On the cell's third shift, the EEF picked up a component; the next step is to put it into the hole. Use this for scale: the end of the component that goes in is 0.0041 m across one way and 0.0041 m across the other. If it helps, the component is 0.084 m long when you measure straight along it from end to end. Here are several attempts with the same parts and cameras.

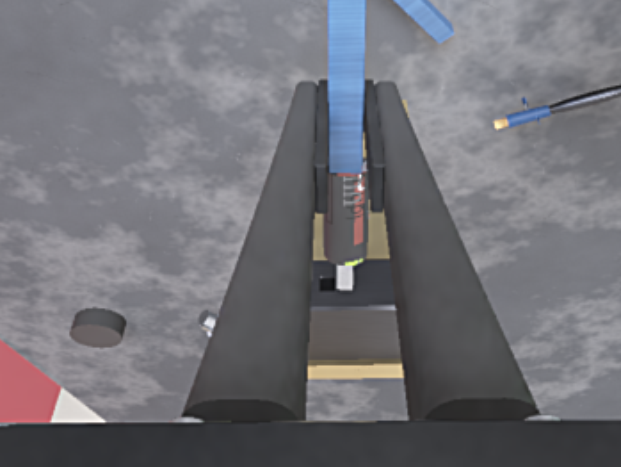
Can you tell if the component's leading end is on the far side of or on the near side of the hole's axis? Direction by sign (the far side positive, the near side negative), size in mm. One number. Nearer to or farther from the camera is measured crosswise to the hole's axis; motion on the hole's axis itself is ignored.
-8.4
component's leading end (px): (345, 284)
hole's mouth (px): (327, 283)
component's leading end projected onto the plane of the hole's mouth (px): (345, 310)

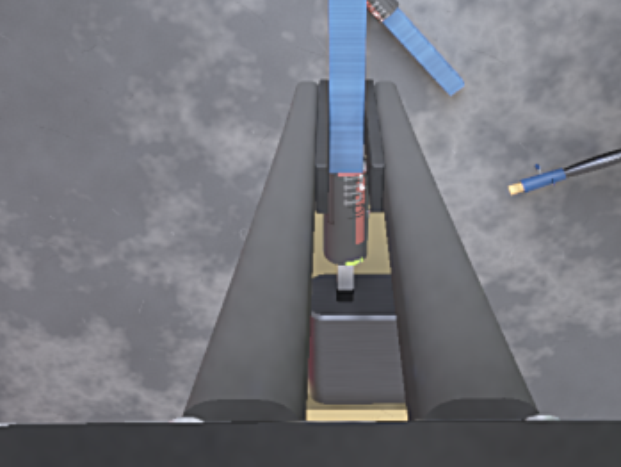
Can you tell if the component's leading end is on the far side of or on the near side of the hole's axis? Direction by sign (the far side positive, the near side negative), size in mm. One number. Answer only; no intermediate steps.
0.0
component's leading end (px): (345, 284)
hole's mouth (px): (345, 294)
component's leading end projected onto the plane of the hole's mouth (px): (345, 294)

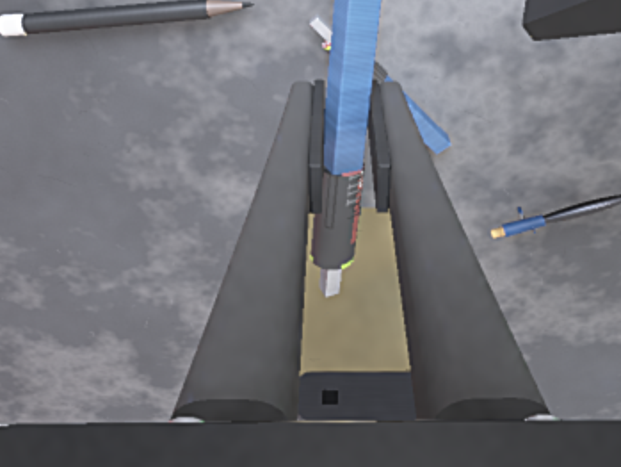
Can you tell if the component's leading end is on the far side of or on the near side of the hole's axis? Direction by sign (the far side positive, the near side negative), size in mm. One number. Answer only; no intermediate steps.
+3.4
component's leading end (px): (329, 290)
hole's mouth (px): (330, 396)
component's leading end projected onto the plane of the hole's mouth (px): (329, 385)

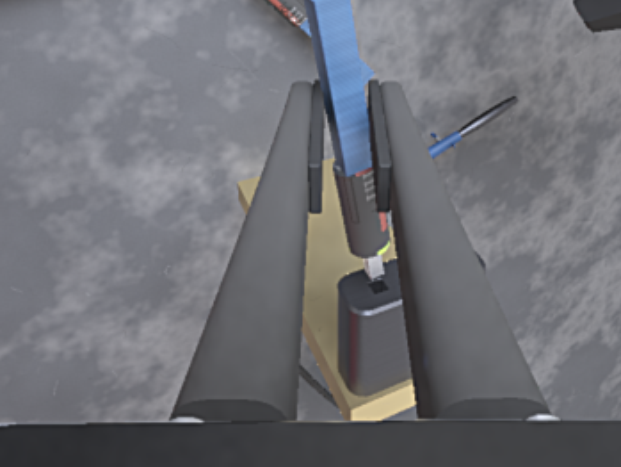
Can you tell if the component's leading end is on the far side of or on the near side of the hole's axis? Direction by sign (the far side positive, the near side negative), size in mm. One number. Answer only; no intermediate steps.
-2.8
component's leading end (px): (374, 271)
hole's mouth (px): (378, 286)
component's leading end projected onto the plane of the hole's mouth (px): (373, 293)

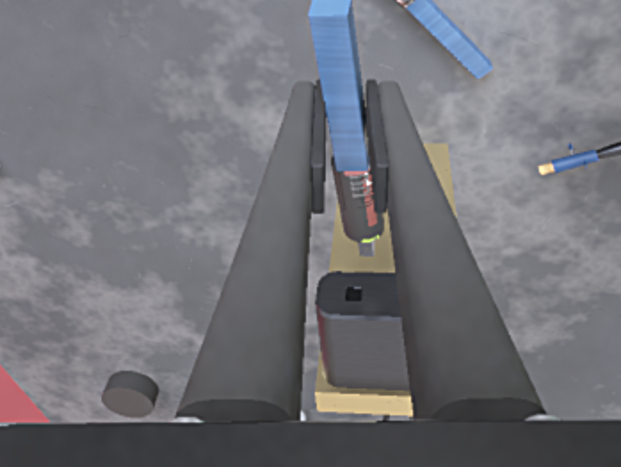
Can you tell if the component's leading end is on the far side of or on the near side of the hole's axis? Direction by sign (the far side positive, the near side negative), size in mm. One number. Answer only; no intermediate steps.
+7.4
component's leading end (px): (367, 250)
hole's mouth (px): (353, 294)
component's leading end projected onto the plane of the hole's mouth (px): (368, 272)

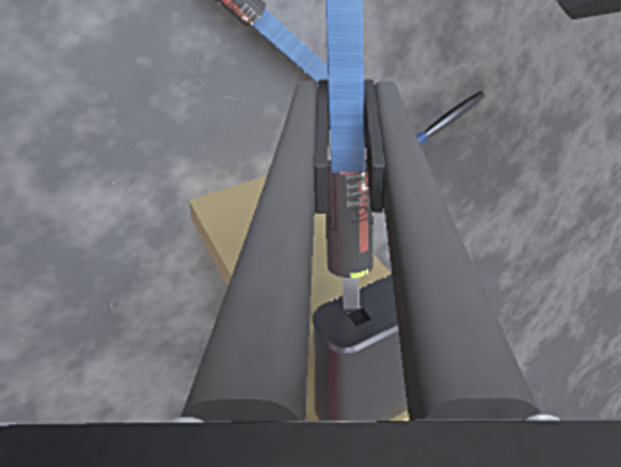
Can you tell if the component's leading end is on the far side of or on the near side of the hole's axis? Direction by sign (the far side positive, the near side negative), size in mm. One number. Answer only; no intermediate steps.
+3.4
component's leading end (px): (351, 304)
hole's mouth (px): (358, 316)
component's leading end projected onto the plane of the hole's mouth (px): (351, 305)

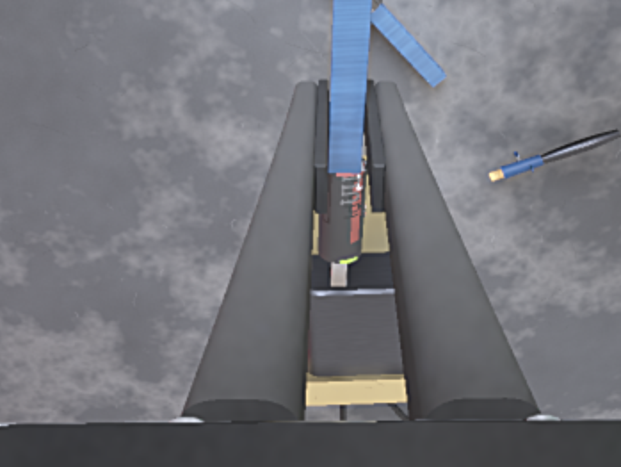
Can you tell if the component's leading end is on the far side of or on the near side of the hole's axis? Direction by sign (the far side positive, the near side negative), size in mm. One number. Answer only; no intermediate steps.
-9.2
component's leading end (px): (338, 280)
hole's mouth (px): (337, 272)
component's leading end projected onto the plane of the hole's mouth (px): (338, 296)

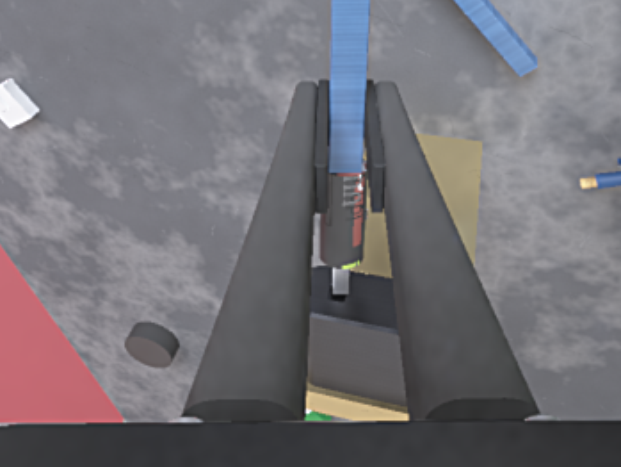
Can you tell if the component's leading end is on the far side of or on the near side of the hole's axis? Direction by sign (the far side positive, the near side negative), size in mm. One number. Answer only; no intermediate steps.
+0.9
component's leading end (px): (340, 288)
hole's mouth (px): (337, 293)
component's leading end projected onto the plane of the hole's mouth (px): (340, 290)
